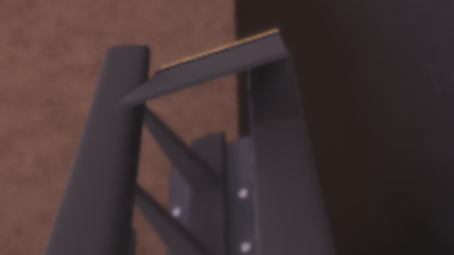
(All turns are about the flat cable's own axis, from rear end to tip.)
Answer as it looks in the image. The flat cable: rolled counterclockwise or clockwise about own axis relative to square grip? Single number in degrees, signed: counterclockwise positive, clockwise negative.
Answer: 18
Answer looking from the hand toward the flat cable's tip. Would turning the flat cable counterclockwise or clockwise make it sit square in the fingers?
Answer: clockwise
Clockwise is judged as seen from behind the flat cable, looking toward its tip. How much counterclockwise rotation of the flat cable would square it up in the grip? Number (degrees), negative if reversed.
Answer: -18
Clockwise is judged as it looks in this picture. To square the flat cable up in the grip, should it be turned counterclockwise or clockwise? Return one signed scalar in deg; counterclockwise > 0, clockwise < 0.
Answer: -18
